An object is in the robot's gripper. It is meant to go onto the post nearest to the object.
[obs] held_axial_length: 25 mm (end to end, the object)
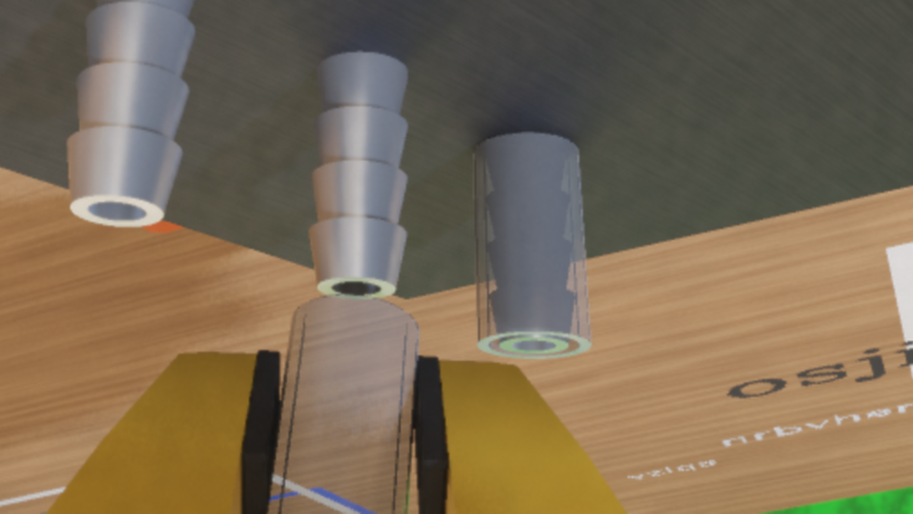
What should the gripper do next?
Tilt the object's tail end 3.9 degrees to the right and 13.2 degrees away from the viewer, pivoting on its leading end. Move the object 2.9 mm toward the viewer. Then slide it straight on.
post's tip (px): (356, 288)
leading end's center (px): (355, 324)
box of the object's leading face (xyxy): [292, 292, 419, 354]
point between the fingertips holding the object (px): (347, 380)
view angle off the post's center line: 74.1 degrees
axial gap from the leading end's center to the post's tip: 3.1 mm
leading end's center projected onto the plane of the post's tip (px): (356, 296)
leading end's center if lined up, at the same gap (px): (355, 317)
